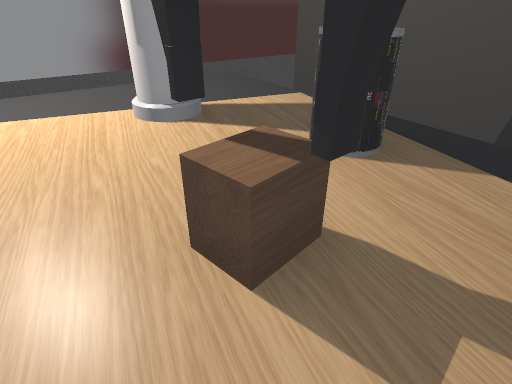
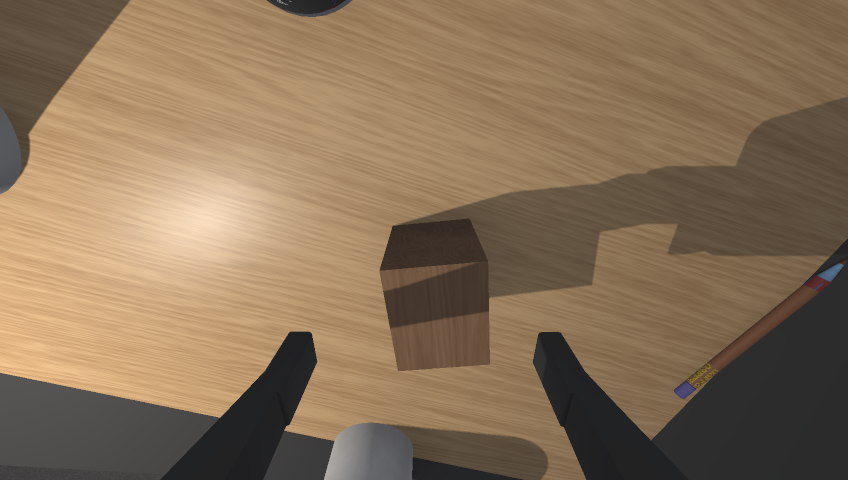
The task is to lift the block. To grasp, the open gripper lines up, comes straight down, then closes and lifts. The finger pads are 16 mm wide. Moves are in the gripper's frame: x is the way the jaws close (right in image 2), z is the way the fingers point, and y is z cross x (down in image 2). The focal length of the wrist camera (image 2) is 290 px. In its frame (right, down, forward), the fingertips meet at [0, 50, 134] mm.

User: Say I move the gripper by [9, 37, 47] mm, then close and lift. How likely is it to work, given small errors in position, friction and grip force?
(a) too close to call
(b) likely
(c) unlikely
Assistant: a

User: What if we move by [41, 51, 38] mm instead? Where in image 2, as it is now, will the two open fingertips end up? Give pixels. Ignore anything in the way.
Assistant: [410, 365] and [566, 365]

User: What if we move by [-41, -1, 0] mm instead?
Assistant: [227, 345] and [446, 346]

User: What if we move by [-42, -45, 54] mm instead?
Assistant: [263, 218] and [440, 218]

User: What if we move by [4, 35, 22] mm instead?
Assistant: [344, 366] and [520, 366]
